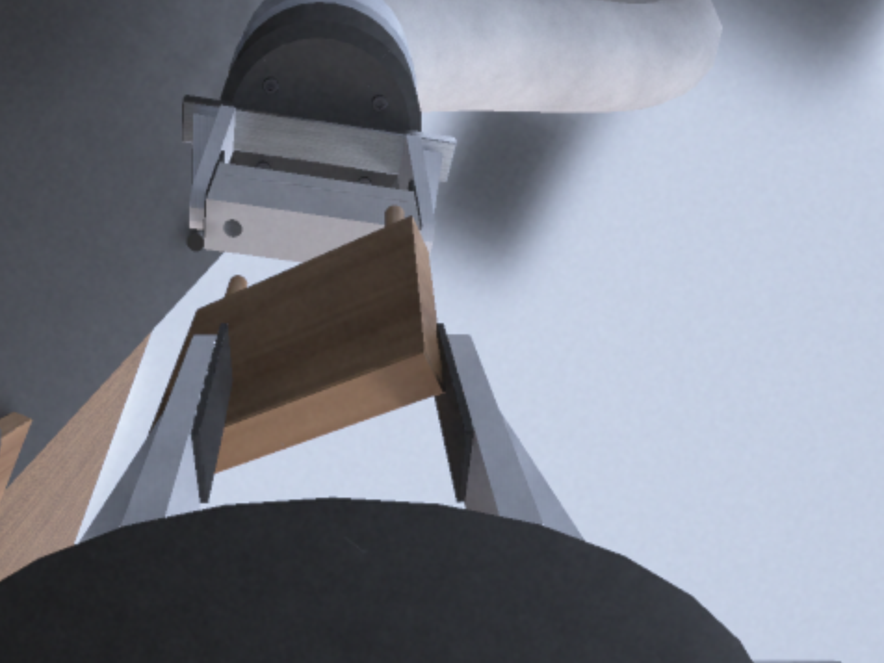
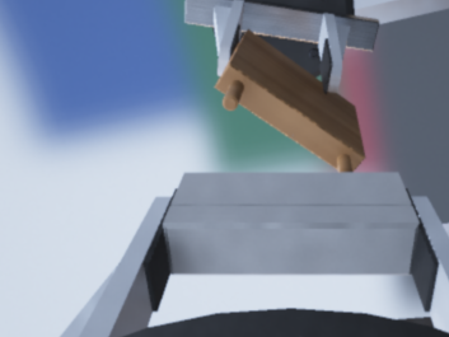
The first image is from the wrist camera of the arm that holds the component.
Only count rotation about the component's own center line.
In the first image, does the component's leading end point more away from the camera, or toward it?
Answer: Away

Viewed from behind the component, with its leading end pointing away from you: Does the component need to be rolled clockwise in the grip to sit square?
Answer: Yes

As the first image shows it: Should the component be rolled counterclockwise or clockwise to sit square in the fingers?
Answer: Clockwise

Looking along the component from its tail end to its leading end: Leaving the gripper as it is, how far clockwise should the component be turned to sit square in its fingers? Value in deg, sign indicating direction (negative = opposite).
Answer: 27
